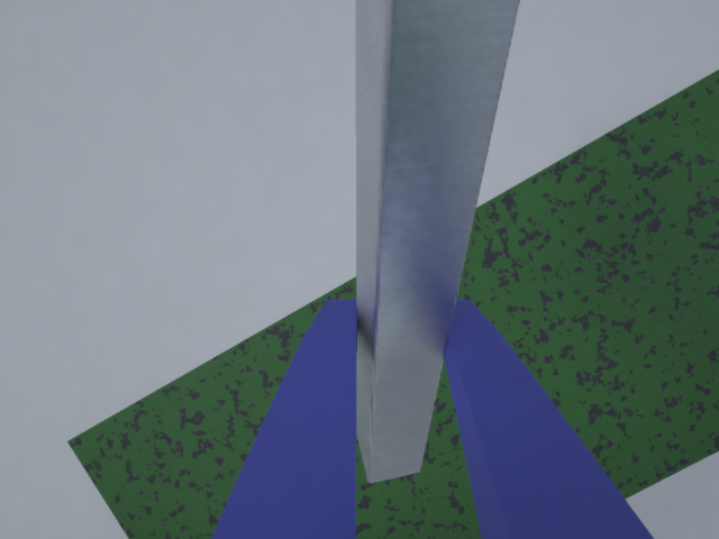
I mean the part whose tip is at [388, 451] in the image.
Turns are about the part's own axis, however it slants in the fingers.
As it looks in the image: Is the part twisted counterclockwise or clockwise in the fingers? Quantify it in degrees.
Counterclockwise, 13°

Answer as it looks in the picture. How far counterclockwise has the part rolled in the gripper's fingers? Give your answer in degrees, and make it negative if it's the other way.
13

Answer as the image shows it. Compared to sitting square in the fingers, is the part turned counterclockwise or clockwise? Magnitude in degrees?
Counterclockwise, 13°
